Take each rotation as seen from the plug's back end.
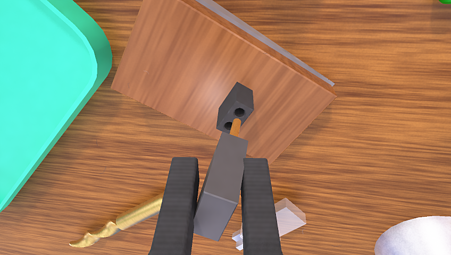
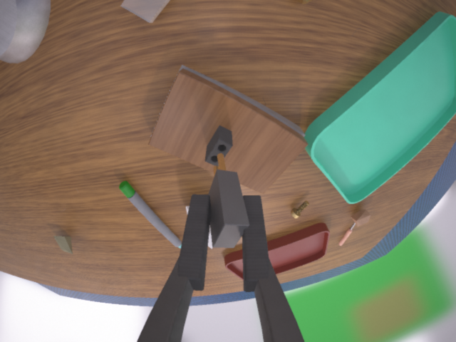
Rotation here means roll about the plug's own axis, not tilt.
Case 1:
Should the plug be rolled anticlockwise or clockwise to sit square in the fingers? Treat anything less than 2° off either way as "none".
anticlockwise
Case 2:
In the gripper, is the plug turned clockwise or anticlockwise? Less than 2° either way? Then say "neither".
clockwise
